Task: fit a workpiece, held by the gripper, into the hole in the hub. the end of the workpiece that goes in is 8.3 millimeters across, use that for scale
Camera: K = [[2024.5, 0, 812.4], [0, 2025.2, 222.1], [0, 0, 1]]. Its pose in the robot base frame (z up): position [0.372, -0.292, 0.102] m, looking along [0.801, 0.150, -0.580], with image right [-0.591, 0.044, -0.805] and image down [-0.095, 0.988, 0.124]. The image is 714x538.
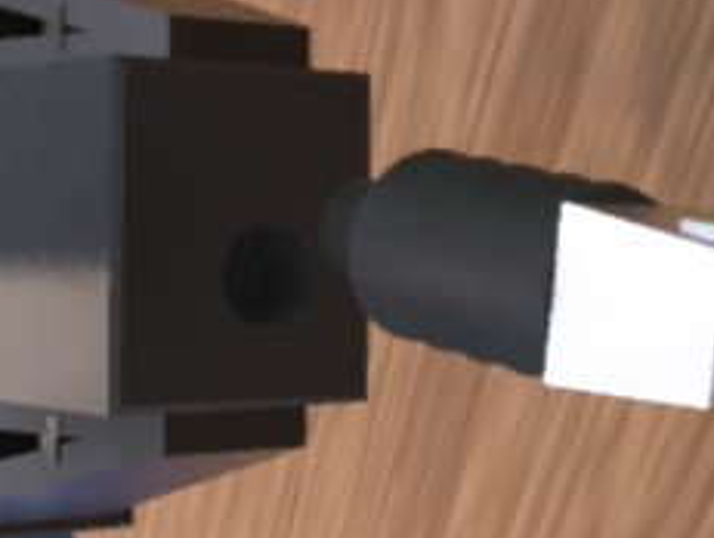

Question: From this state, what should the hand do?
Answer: Swing the workpiece's back end 8 deg up in the image and 4 deg closer to the camera, pivoting on its tip. Shift the workpiece 4.1 mm down in the image and 1.1 mm farther from the camera. Then push it straight in.

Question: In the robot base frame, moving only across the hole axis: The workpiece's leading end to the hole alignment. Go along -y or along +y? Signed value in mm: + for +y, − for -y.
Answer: 4.2

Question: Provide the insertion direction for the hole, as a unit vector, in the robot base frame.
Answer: [0.99, 0.08, 0.15]

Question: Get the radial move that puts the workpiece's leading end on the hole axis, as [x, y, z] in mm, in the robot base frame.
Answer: [-0.2, 4.2, -0.5]

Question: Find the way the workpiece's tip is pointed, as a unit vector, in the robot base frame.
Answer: [0.98, -0.07, 0.19]
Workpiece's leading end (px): (360, 228)
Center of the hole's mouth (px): (269, 274)
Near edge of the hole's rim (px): (221, 274)
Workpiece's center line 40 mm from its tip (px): (706, 313)
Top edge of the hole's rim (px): (270, 222)
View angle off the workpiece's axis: 36 deg
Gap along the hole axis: 16.3 mm
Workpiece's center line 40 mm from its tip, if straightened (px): (684, 228)
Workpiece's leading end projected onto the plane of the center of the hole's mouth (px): (259, 227)
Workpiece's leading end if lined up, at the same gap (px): (371, 278)
